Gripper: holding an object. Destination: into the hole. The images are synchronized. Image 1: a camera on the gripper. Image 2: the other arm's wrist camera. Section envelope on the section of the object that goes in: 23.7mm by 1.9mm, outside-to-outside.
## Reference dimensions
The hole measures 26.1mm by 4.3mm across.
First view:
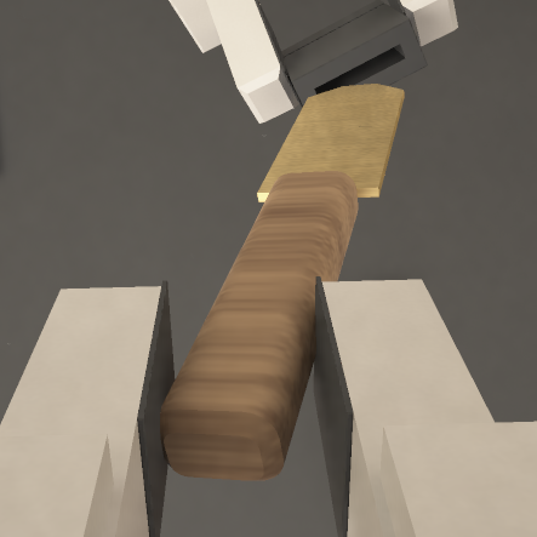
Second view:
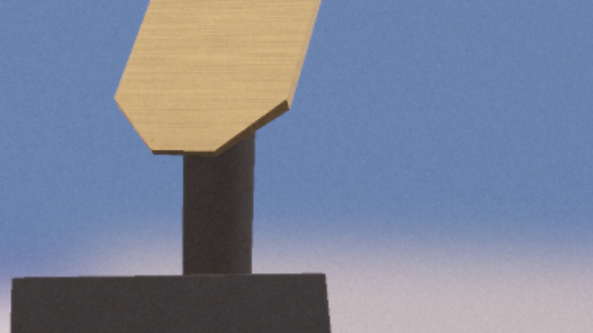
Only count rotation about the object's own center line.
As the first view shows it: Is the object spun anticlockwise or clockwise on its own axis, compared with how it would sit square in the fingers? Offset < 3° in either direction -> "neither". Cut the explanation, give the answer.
Anticlockwise
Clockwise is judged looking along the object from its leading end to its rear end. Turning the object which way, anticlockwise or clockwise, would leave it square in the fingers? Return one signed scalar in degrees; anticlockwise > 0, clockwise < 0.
8.7
